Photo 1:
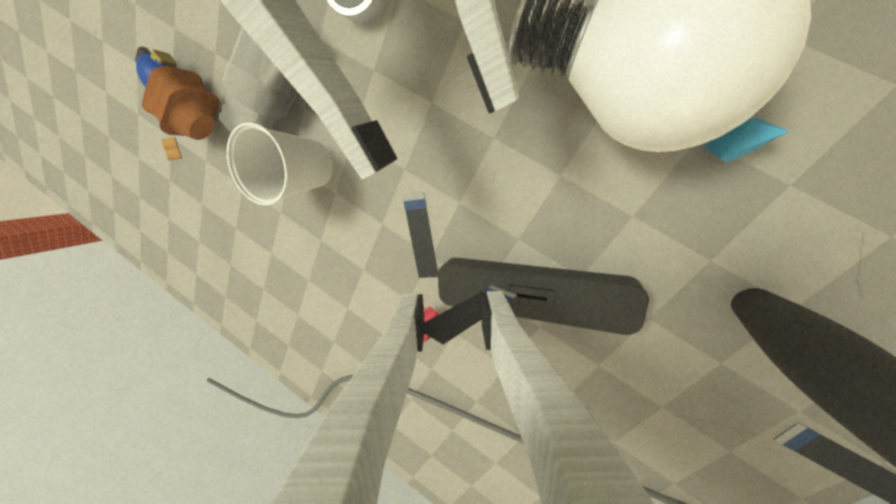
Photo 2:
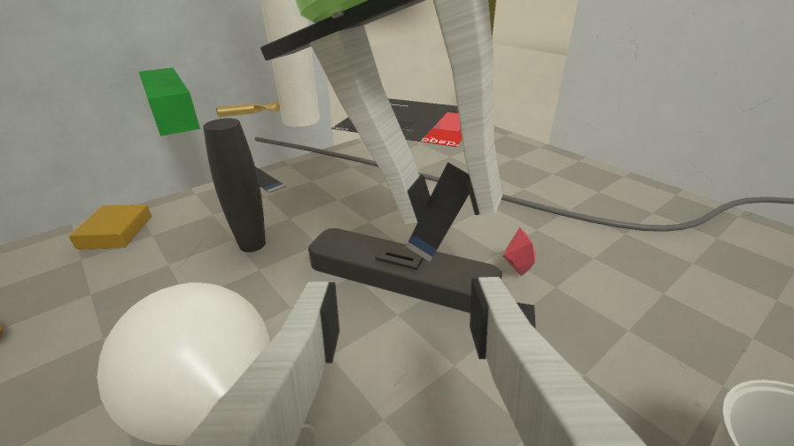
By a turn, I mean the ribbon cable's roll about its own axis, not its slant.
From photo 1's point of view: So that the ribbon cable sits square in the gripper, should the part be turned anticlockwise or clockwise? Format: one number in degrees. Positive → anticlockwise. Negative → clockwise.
+6.9
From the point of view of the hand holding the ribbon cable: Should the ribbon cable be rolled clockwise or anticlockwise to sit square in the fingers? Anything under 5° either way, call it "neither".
Anticlockwise
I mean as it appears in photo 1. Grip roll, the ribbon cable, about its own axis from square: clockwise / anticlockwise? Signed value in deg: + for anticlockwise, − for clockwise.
-6.9
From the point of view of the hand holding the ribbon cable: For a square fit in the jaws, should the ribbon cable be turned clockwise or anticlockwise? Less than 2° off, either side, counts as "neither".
Anticlockwise
